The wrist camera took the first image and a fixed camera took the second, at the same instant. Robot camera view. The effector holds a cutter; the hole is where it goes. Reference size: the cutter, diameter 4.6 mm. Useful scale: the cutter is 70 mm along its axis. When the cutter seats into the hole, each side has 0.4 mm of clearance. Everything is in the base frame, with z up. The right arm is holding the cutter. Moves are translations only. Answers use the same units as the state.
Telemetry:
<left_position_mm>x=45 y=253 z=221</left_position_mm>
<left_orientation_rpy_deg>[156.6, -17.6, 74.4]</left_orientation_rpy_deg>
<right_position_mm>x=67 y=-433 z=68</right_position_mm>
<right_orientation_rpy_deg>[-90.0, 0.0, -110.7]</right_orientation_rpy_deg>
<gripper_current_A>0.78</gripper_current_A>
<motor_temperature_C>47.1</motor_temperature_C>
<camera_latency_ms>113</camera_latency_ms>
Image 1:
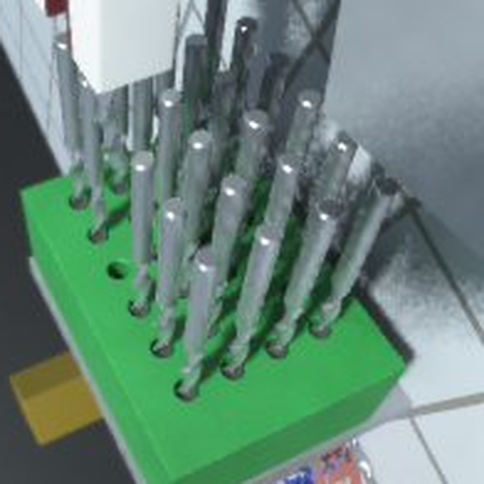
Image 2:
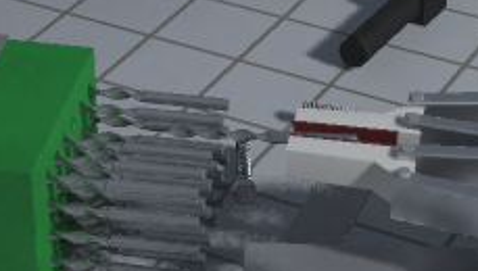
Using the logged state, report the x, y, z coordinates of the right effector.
x=67 y=-433 z=68
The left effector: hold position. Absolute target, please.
x=45 y=253 z=221
